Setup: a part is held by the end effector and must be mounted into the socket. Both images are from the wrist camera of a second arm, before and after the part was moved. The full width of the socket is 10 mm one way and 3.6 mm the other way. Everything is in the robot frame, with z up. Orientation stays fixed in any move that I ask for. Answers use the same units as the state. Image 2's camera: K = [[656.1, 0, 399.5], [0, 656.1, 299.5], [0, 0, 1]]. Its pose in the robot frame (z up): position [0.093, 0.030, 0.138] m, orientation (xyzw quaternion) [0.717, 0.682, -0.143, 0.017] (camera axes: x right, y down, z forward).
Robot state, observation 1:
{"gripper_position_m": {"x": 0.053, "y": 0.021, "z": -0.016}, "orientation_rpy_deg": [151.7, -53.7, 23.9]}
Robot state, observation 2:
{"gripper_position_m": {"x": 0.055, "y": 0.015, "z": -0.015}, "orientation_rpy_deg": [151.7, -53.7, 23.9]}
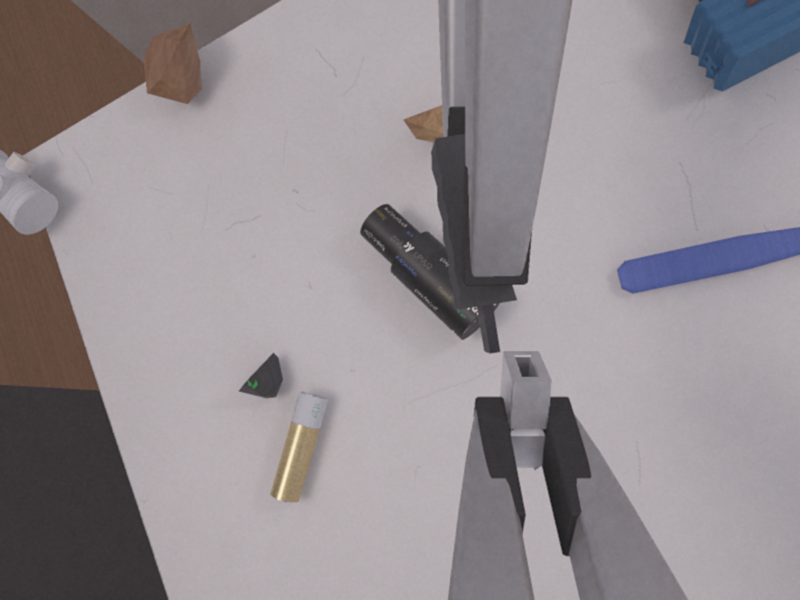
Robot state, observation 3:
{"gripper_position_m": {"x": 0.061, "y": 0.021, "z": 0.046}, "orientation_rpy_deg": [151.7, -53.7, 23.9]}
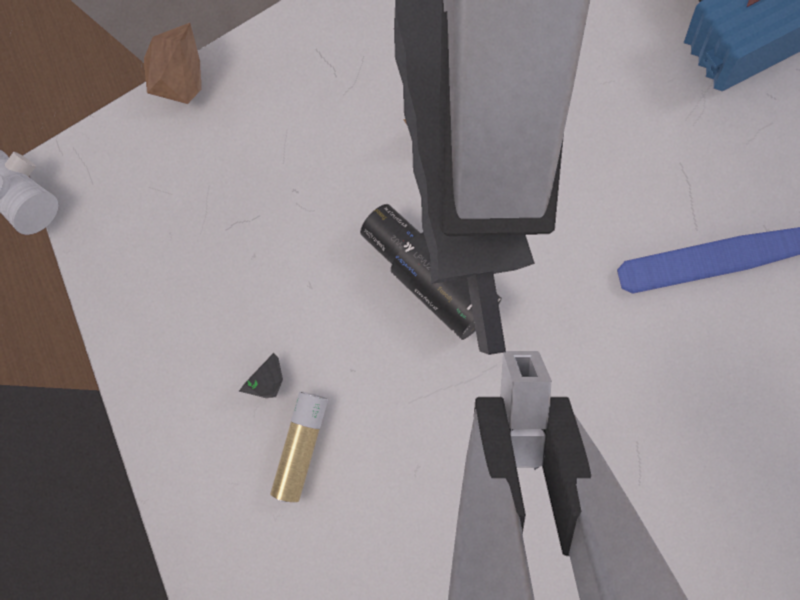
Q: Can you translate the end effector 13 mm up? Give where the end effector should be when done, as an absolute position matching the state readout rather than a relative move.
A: {"x": 0.061, "y": 0.021, "z": 0.059}

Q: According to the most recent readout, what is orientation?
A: [151.7, -53.7, 23.9]
